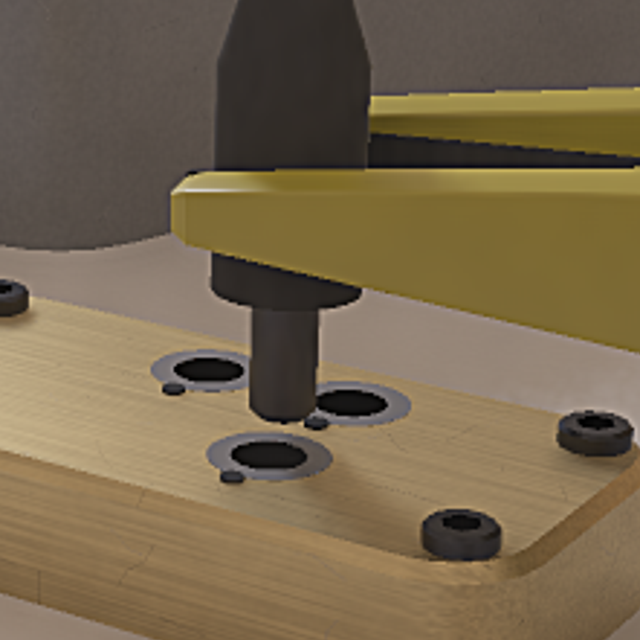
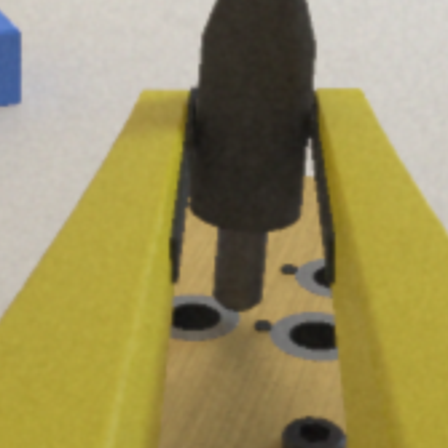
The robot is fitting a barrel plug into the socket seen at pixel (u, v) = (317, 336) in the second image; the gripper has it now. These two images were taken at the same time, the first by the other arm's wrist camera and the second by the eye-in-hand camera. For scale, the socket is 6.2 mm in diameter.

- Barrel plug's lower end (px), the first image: [282, 416]
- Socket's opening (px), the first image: [350, 403]
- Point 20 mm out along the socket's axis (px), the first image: [356, 178]
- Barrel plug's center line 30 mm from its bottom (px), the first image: [293, 61]
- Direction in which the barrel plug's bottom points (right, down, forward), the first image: [0.03, 0.96, 0.27]
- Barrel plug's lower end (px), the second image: [236, 303]
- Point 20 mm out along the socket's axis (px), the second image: [325, 158]
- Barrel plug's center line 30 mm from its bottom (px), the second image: [259, 38]
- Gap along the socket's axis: 2 mm
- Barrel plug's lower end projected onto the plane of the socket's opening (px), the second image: [236, 317]
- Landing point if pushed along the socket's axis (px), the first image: [281, 434]
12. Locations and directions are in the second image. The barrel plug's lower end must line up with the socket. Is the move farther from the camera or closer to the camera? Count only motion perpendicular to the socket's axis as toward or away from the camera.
Closer
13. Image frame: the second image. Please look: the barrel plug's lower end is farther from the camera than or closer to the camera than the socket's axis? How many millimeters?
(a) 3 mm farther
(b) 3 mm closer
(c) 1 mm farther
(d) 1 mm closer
a
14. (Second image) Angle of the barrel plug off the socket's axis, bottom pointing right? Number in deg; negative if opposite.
-3
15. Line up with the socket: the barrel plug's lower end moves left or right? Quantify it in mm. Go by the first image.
Right, 6 mm
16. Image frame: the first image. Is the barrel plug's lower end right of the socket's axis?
No
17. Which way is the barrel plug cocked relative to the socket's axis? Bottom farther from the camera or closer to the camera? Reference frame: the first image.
Closer
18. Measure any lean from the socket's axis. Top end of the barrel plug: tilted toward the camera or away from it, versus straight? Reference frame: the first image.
Away
